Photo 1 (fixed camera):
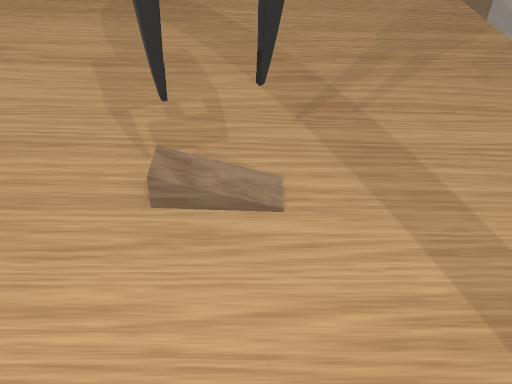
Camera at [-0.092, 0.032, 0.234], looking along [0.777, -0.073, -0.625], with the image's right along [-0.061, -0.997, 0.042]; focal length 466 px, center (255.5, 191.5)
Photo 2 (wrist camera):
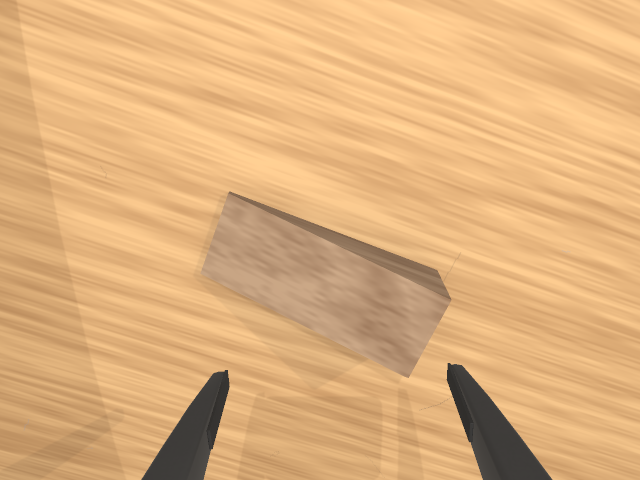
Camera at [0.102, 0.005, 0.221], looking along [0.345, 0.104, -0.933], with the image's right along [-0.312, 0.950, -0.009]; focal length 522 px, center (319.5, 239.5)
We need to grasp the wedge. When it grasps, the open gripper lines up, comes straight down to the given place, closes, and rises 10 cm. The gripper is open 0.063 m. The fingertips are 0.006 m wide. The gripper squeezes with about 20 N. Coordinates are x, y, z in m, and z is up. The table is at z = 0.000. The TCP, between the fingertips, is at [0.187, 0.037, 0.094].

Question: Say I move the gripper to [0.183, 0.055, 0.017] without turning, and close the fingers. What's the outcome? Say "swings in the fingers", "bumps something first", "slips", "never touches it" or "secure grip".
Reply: slips
